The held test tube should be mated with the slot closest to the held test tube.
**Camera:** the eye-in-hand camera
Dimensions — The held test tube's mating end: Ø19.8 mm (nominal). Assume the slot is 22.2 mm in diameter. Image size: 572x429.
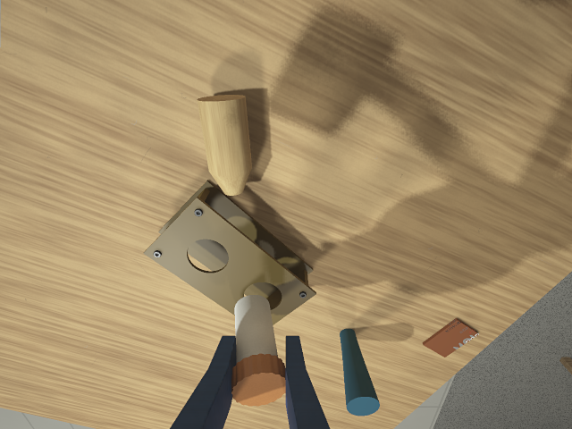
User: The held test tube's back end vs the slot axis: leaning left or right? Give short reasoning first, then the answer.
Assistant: Tip at (252, 306)
30 mm back along its center line: (256, 352)
If it were straight, that would be at (246, 351)
The difference has a component of 10.6 px right
At about 2.06 px/mm, that's 10.6 / 2.06 = 5.1 mm
Its back end leans asin(5.1 / 30) = 10° that way, so its tip points left
Answer: Right

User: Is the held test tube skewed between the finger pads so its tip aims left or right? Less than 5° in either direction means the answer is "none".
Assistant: Left

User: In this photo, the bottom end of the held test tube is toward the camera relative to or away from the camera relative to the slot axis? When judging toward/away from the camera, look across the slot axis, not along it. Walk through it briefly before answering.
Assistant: Tip at (252, 306), slot at (262, 297)
Gap along the axis ≈ 3.5 mm
Pushed straight in, it lands at (252, 301)
Its miss has a component of 5.7 px away from the camera
Scale that way ≈ 1.29 px/mm
Offset = 5.7 / 1.29 = 4.4 mm
Answer: Away
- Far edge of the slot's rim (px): (261, 311)
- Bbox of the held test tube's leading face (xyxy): [236, 294, 267, 317]
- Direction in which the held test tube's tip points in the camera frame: [-0.17, -0.50, 0.85]
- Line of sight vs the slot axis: 43°
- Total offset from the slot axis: 7.0 mm
